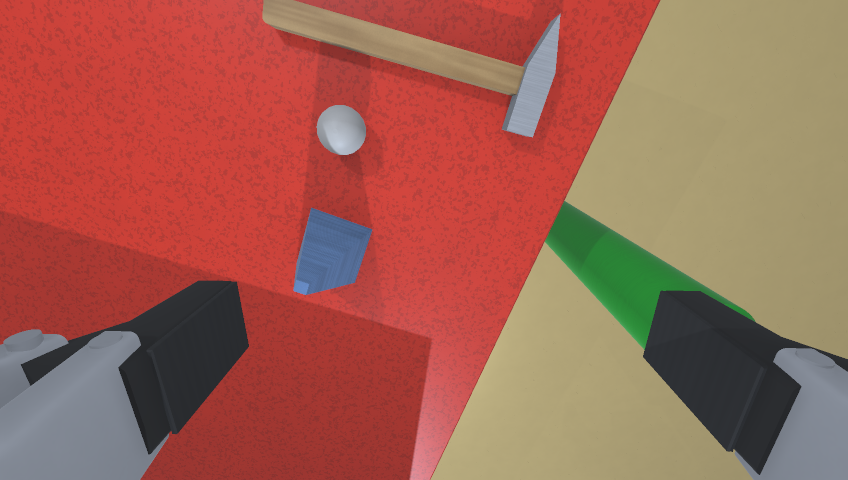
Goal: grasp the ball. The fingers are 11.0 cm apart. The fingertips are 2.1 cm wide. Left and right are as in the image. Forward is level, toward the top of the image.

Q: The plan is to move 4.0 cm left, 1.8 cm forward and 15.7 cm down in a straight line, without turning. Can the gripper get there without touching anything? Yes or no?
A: Yes
